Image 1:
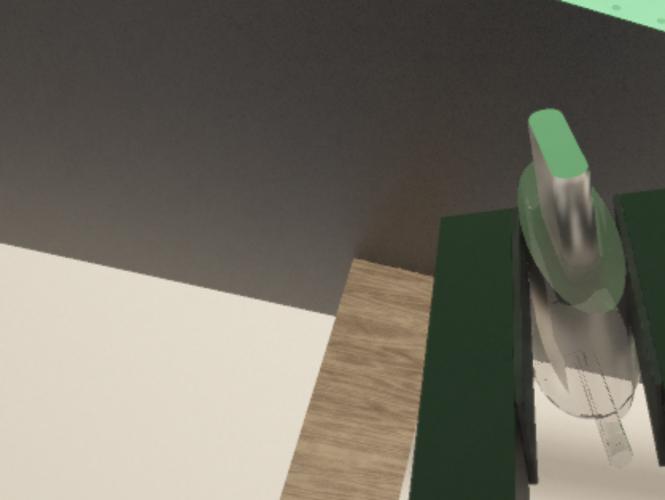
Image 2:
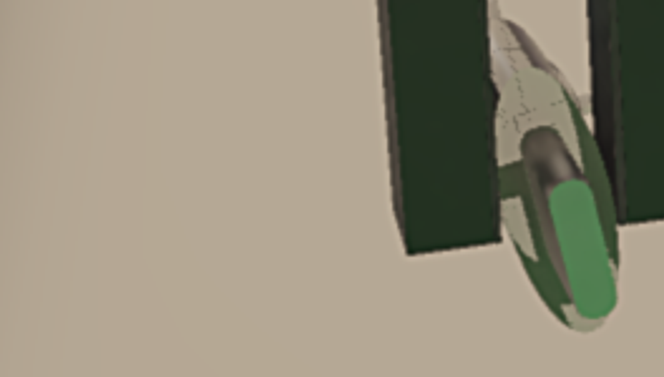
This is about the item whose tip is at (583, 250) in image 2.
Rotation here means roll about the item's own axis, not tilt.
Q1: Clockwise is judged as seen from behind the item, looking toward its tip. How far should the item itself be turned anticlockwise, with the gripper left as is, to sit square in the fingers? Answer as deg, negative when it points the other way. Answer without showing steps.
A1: 11

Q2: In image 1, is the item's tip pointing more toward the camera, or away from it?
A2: toward

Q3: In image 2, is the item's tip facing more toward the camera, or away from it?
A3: toward
